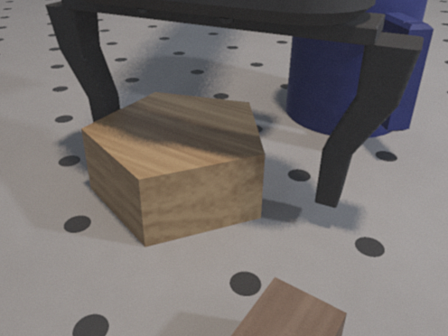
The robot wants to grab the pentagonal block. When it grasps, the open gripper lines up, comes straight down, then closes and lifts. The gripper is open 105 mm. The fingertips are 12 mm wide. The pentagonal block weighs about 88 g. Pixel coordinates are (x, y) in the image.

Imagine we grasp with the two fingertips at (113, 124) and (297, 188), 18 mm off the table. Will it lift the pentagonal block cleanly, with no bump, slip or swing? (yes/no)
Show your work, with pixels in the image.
Way in: clear.
The fingers overlap it by 15 mm from their tips.
Width at the pads: 78 mm
Once gripped, the pads press on it about 20° from head-on.
Weight: about 88 g
Center of mass: (179, 157), 7 mm horizontally from the middle of where it's gripped
The pads can hold that.
Answer: yes
